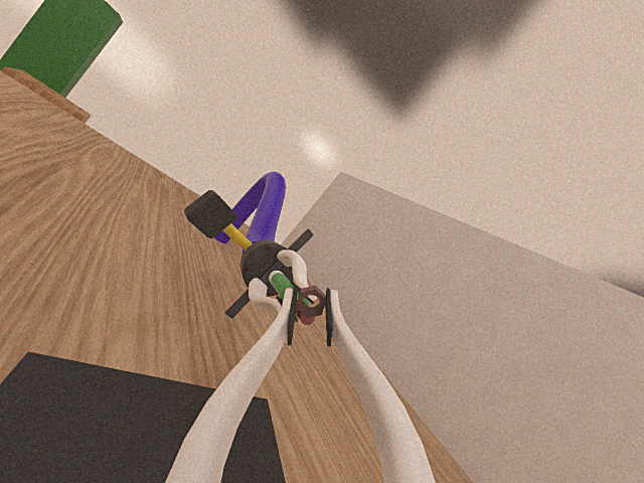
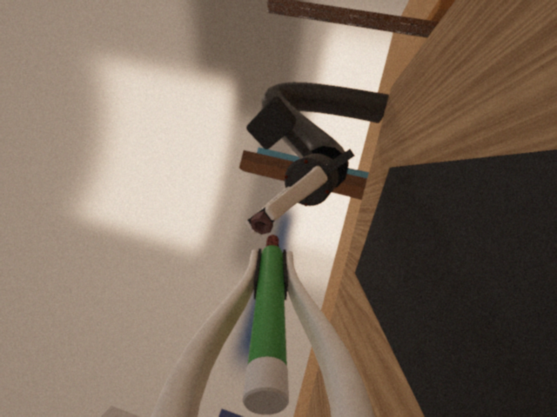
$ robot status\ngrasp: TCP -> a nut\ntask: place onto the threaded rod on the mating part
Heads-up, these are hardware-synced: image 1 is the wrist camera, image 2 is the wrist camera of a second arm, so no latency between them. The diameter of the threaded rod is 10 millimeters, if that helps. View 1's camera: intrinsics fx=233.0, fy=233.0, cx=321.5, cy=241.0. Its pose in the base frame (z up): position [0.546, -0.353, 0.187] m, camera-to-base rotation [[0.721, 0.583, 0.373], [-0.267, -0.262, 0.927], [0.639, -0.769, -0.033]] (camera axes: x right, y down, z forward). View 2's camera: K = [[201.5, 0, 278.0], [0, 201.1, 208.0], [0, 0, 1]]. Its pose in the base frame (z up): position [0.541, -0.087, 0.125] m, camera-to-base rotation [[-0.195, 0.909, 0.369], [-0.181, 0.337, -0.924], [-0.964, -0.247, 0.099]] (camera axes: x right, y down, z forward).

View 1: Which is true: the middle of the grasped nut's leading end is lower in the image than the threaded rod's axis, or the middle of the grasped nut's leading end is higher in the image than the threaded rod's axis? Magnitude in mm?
13.8 mm higher
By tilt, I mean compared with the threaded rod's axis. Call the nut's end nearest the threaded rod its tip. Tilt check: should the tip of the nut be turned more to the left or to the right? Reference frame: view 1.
left
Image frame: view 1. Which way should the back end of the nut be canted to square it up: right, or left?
It should be canted right.
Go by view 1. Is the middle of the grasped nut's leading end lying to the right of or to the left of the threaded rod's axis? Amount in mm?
0.8 mm right
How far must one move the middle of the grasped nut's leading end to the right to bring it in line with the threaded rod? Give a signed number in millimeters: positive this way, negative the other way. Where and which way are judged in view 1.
-0.8
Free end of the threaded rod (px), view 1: (308, 318)
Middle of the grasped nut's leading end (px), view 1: (311, 298)
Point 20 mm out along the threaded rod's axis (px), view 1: (320, 333)
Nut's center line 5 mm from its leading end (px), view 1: (311, 301)
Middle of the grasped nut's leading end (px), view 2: (260, 226)
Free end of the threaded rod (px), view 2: (272, 239)
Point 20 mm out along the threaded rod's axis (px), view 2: (273, 228)
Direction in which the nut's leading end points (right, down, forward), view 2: [-0.26, 0.58, -0.77]
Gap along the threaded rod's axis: 3.2 mm
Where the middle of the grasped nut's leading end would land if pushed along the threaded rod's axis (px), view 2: (260, 228)
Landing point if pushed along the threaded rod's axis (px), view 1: (309, 297)
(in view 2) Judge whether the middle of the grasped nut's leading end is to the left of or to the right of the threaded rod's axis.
Left
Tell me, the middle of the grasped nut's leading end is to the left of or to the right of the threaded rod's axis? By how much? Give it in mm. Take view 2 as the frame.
10.6 mm left
